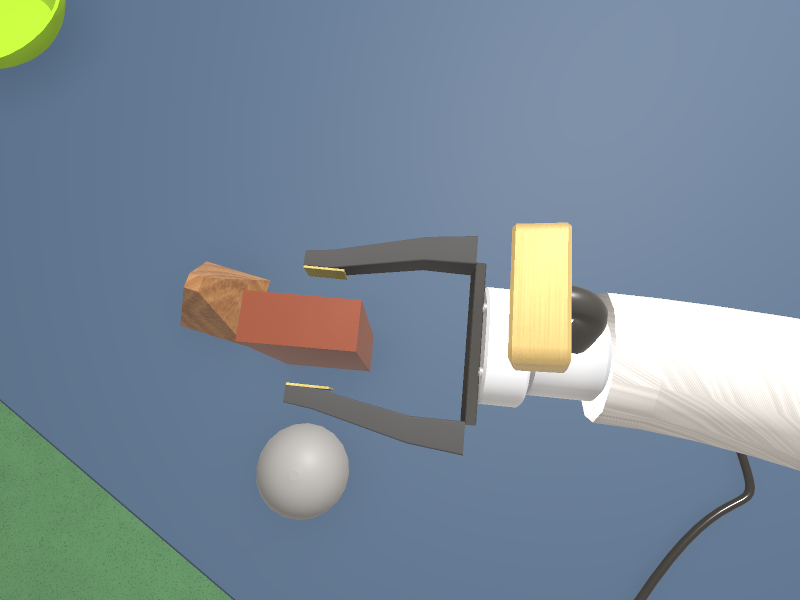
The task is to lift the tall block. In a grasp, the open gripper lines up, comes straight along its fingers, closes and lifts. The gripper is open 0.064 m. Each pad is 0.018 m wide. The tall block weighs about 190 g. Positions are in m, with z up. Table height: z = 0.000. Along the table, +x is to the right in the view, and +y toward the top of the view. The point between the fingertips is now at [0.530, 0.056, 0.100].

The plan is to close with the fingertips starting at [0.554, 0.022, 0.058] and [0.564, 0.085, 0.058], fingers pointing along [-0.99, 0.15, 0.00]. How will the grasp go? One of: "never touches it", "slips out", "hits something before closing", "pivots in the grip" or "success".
success
